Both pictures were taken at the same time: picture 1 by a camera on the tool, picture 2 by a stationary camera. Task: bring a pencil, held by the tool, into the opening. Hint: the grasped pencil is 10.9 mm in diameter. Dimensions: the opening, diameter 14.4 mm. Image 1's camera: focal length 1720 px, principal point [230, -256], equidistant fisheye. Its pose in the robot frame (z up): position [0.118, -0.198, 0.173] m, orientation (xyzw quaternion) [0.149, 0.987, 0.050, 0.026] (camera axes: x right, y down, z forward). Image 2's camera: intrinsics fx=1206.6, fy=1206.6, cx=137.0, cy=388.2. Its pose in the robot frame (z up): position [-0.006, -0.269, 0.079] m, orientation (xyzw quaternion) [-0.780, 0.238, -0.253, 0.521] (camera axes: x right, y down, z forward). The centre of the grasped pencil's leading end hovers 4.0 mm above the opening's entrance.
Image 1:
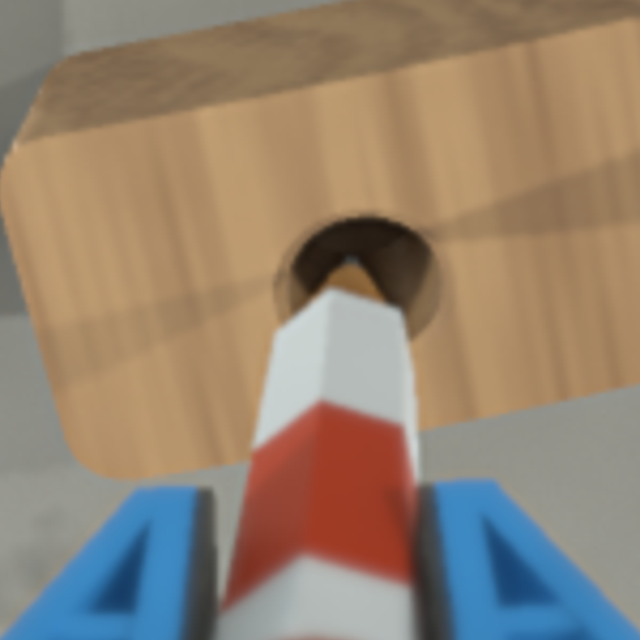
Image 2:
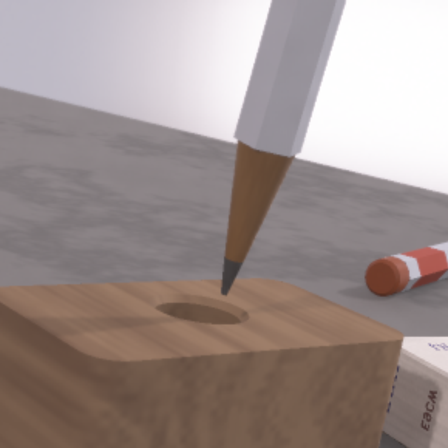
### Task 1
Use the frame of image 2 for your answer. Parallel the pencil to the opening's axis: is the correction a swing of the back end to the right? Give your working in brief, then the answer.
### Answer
Leading end at [223, 294]
30 mm back along its center line: [276, 112]
If it were straight, that would be at [257, 106]
The difference has a component of 20.0 px to the right
At about 6.59 px/mm, that's 20.0 / 6.59 = 3.0 mm
Its back end leans asin(3.0 / 30) = 6° that way, so its leading end points to the left
Final answer: no

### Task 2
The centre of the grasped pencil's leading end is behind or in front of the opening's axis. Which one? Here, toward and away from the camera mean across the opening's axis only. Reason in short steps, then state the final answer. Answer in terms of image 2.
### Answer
Image 2: leading end at [223, 294], opening at [199, 308]
Image 1: leading end at [350, 263], opening at [365, 292]
Let g be the gap along the axis, d the offset away from image 2's camera, and s the offset to the right in image 2
s ≈ 3.6 mm
In image 2 it looks 3.0 mm out along the axis: 0.97 g + 0.26 d = 3.0
In image 1 it looks -2.8 mm out along the axis: 0.41 g + 0.75 d - 0.51 s = -2.8
Solving: g = 4.0 mm, d = -3.5 mm
Final answer: in front

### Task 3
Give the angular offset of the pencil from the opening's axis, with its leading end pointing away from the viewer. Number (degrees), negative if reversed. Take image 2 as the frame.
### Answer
5
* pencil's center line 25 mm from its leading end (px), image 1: [345, 355]
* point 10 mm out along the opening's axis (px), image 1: [369, 339]
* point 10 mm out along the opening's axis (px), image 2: [209, 249]
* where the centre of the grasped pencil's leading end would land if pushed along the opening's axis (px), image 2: [219, 317]
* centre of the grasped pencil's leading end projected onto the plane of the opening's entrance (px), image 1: [349, 245]
